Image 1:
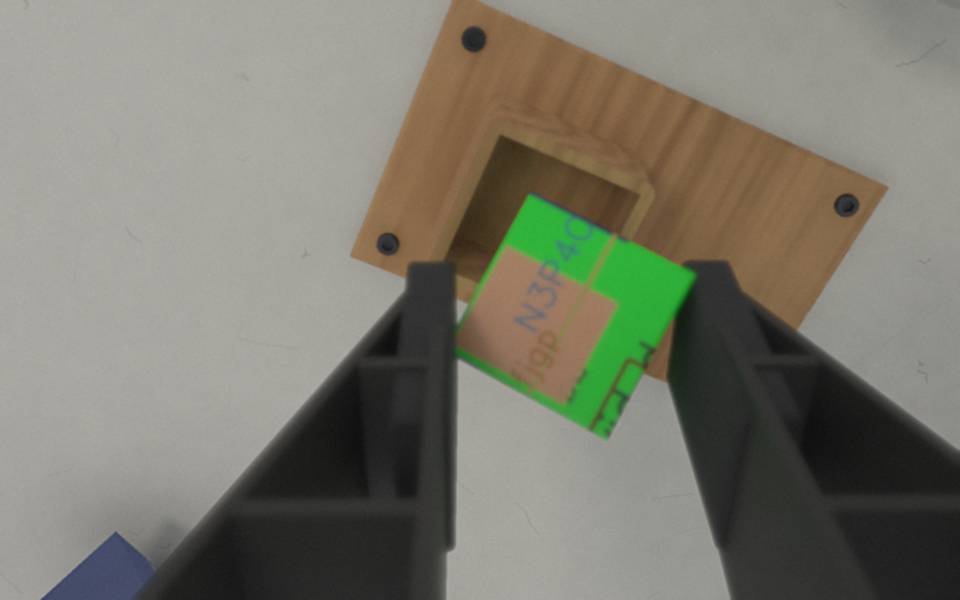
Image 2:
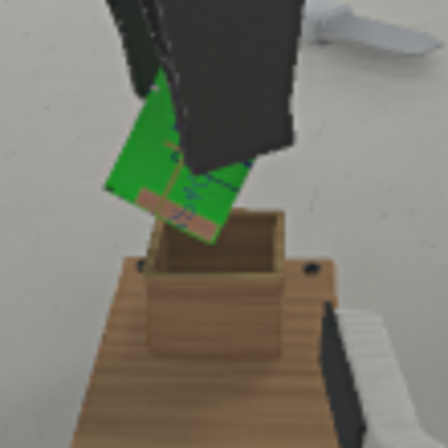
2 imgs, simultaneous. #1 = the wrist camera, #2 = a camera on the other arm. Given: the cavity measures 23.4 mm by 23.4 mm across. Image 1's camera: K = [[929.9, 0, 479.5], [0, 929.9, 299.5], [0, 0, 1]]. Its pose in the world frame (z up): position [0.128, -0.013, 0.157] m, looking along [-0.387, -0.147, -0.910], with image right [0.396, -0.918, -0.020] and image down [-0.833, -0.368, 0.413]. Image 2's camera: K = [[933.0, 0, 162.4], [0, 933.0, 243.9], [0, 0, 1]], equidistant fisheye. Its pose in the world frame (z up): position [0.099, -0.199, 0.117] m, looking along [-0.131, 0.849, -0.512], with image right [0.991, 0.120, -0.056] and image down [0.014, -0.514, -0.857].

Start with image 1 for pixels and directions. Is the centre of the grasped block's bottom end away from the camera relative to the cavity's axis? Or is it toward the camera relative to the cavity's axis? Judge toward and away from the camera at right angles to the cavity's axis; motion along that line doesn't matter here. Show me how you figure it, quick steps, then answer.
Image 1: leading end at [575, 339], cavity at [538, 232]
Image 2: leading end at [163, 208], cavity at [217, 241]
Let g be the gap along the axis, d the offset away from image 1's camera, and s the offset to the right in image 1
s ≈ 3.3 mm
In image 1 it looks 16.3 mm out along the axis: 0.35 g + 0.94 d - 0.03 s = 16.3
In image 2 it looks 6.5 mm out along the axis: 0.86 g - 0.24 d - 0.45 s = 6.5
Solving: g = 12.8 mm, d = 12.7 mm
Answer: away

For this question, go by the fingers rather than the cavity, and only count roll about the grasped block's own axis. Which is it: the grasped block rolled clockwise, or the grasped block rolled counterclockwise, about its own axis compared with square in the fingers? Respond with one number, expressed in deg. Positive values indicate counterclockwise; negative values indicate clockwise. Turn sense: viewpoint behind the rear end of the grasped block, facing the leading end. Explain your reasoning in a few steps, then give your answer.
Across its leading end, its midline runs from [511, 305] to [641, 374]
Square in the fingers, that would run from [502, 341] to [650, 338]
So it's rolled about 29° clockwise
Answer: -29

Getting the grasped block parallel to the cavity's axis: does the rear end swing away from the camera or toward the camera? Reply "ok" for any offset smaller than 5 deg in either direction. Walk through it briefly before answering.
Leading end at [575, 339]
20 mm back along its center line: [570, 322]
If it were straight, that would be at [587, 410]
The difference has a component of 76.2 px toward the camera
At about 6.92 px/mm, that's 76.2 / 6.92 = 11.0 mm
Its rear end leans asin(11.0 / 20) = 33° that way, so its leading end points away from the camera
Answer: away

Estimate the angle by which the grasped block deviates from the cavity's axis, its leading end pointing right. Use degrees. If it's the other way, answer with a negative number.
2

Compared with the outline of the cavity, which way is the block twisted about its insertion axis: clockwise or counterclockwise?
It's twisted clockwise.
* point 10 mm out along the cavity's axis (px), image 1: [541, 255]
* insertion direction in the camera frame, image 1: [0.02, -0.41, 0.91]
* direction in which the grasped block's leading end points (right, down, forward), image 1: [0.13, 0.15, 0.98]
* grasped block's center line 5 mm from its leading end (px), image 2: [175, 184]
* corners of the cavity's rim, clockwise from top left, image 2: [166, 212], [276, 213], [274, 273], [151, 271]
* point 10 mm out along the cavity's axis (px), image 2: [215, 197]
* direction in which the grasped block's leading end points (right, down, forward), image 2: [-0.44, 0.87, 0.22]
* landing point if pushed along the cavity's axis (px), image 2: [167, 266]
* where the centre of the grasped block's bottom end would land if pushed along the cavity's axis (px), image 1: [569, 303]

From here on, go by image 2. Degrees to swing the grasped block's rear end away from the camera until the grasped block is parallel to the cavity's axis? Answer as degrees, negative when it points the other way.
-18

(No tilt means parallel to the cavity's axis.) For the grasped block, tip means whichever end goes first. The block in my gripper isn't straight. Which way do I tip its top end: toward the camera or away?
Toward the camera.
